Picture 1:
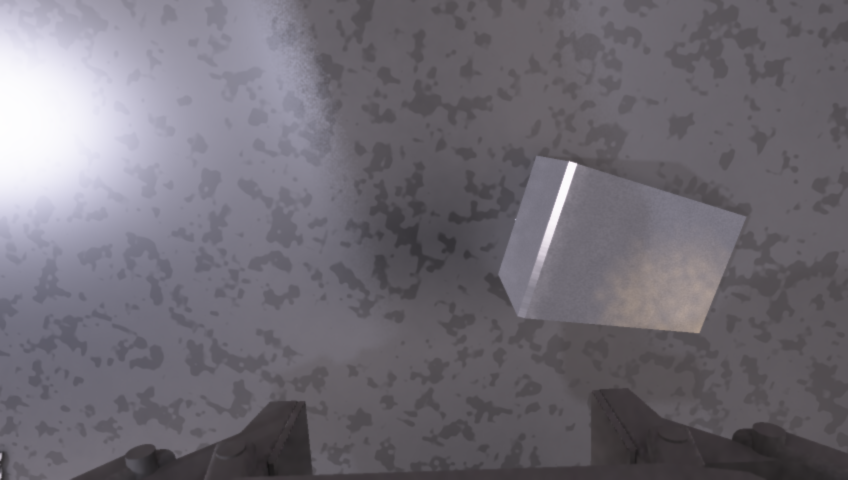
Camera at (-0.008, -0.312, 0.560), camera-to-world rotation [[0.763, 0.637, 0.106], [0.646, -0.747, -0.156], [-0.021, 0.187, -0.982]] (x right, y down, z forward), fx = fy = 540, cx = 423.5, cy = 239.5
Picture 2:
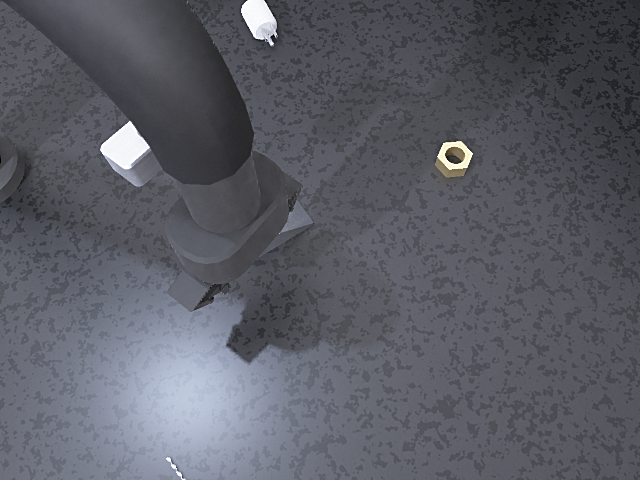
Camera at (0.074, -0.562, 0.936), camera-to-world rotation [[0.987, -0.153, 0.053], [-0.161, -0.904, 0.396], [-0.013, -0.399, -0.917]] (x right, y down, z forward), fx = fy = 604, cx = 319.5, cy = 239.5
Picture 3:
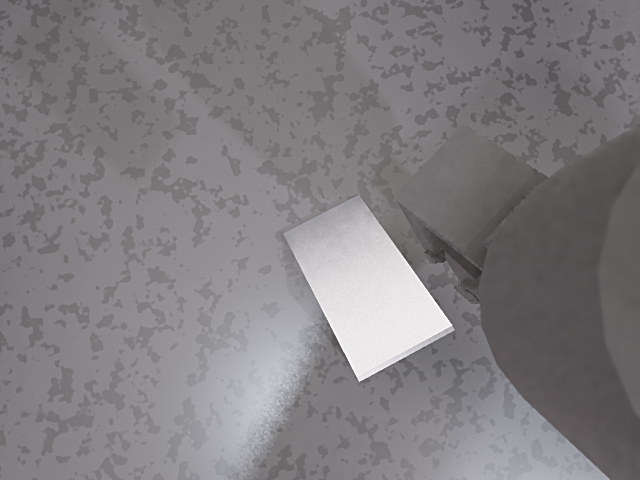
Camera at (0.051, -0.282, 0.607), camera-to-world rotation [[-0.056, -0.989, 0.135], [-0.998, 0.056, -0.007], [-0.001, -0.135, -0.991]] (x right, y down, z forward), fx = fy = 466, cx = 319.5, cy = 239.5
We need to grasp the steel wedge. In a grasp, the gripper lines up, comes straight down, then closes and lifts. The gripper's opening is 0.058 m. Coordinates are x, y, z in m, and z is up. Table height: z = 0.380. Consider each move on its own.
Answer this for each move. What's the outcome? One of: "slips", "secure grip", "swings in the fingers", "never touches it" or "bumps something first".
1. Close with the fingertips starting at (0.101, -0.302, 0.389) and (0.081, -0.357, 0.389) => slips
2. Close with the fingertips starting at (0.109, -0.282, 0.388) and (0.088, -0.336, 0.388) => slips
